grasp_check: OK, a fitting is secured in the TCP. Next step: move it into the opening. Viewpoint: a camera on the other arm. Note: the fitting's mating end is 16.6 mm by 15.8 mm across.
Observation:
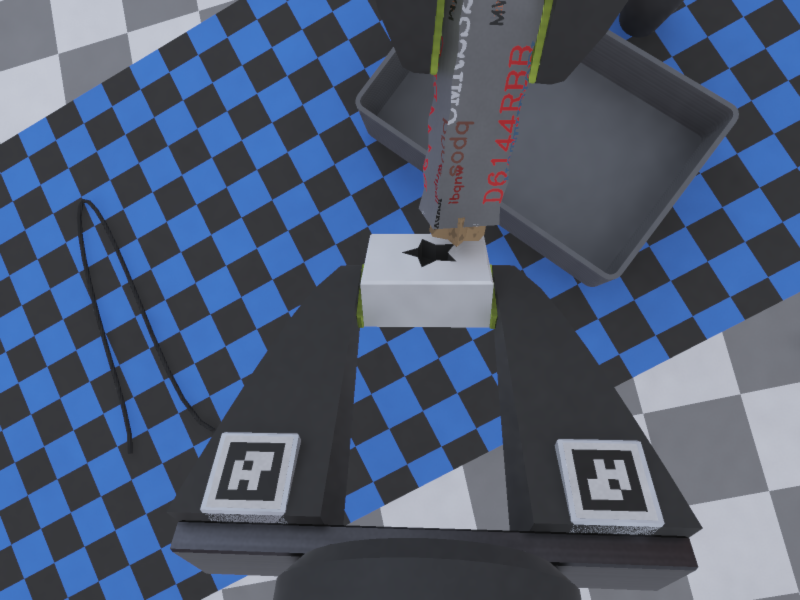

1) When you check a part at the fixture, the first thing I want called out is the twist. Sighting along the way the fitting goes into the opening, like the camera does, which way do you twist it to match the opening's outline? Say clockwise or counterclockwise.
clockwise

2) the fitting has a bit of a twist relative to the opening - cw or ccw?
ccw

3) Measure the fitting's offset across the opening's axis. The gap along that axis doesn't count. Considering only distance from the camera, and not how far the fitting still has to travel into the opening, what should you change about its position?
Move it closer to the camera

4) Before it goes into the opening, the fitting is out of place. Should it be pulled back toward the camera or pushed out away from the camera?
Pulled back

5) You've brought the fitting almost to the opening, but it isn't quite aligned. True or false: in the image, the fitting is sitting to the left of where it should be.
False

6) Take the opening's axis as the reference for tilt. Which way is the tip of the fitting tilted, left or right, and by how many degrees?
Left, 6 degrees

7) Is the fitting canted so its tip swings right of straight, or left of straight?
Left
